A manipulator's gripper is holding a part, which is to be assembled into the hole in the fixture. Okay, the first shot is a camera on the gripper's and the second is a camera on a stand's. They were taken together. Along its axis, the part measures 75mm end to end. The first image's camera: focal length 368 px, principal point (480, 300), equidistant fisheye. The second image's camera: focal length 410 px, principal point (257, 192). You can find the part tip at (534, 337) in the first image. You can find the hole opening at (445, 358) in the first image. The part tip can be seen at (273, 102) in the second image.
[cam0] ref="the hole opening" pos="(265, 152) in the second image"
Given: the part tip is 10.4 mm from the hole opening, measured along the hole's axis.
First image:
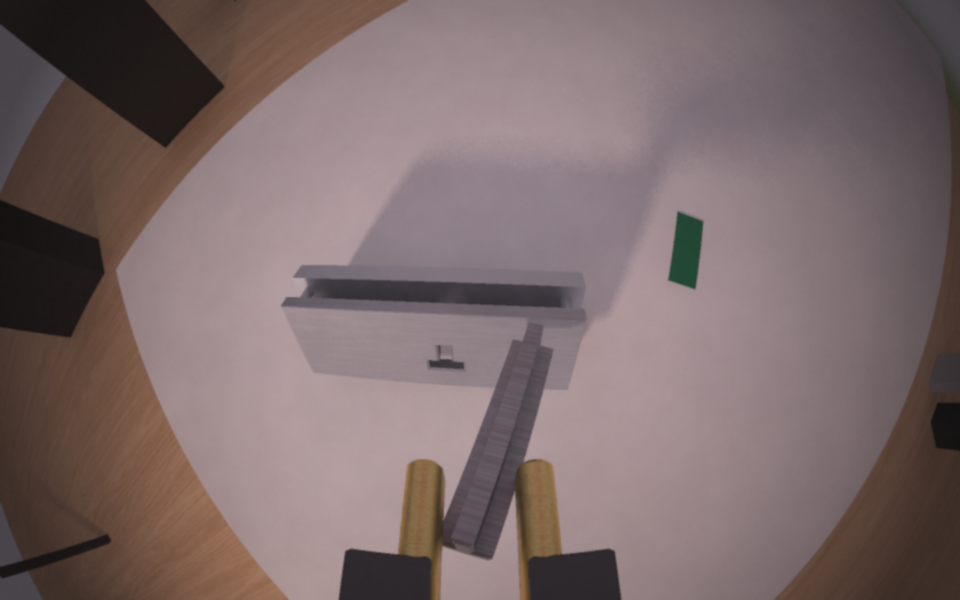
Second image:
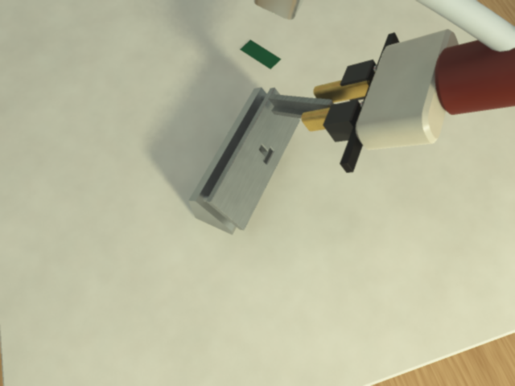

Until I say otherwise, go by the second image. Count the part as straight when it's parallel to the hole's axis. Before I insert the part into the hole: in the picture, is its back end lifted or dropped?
Dropped
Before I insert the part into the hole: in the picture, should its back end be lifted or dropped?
Lifted
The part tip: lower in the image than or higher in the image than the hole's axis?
higher
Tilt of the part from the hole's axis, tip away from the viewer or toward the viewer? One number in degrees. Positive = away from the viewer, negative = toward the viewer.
10
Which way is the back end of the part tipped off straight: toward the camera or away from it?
The back end is tipped toward the camera.
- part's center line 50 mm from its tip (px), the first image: (493, 464)
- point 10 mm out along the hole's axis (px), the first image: (441, 377)
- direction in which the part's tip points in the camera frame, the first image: [0.31, -0.63, 0.71]
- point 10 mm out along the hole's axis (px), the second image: (273, 152)
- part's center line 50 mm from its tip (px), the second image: (312, 106)
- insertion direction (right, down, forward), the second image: [-0.70, -0.04, 0.72]
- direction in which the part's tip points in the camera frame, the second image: [-0.58, -0.25, 0.78]
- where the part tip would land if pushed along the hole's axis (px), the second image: (265, 103)
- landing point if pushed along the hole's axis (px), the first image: (533, 316)
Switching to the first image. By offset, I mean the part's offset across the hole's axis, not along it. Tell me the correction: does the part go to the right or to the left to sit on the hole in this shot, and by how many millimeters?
To the left, 33.7 millimeters
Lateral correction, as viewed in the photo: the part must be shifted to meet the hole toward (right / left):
Left
